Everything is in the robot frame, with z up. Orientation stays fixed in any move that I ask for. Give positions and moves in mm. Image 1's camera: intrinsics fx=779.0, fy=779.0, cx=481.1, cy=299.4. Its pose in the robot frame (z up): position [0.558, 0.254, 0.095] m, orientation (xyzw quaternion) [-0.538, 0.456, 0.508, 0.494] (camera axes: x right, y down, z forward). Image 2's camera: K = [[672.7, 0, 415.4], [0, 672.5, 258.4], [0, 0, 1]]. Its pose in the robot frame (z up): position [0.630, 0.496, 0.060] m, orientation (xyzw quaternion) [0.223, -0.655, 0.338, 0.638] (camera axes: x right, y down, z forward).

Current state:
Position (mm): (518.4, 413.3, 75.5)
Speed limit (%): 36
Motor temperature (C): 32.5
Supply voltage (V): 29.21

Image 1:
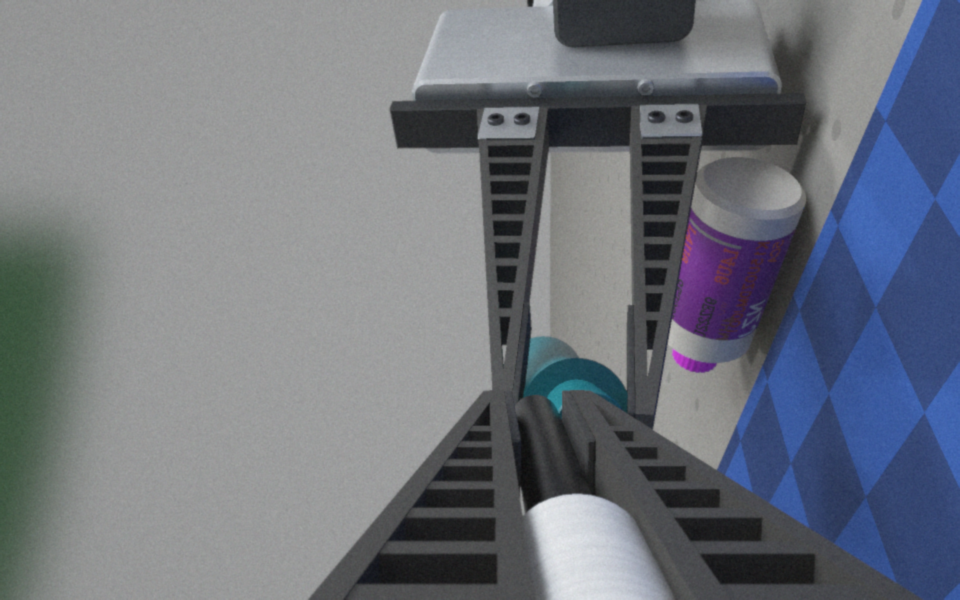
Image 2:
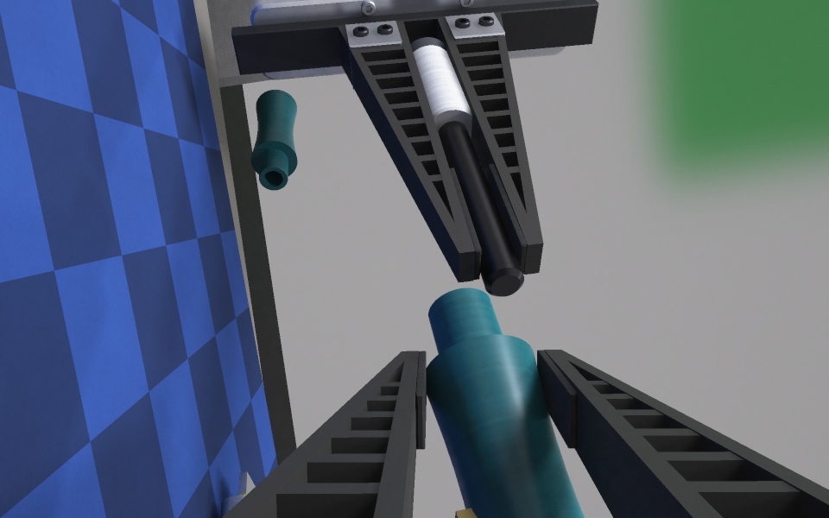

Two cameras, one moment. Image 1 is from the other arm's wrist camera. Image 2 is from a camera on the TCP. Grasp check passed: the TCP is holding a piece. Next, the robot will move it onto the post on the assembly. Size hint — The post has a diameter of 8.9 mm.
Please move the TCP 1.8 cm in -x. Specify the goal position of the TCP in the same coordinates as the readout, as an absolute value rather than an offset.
(500.4, 413.3, 75.5)
